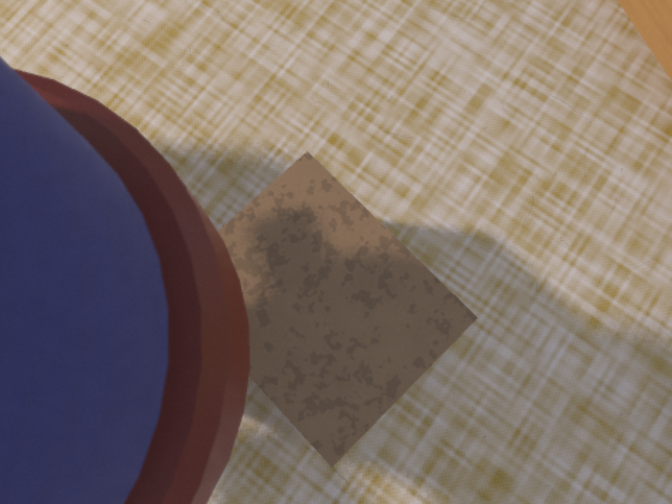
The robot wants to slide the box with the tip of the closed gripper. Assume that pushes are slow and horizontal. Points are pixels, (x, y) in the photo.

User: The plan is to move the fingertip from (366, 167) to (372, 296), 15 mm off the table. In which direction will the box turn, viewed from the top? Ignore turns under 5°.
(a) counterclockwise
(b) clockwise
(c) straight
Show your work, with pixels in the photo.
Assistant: In the photo, it goes mostly down.
The center of mass is at (319, 311). Projected to the push's height, it's at (320, 316).
The push's line passes right of the center of mass.
Pushing down, right of the center of mass, turns it clockwise.
Answer: b
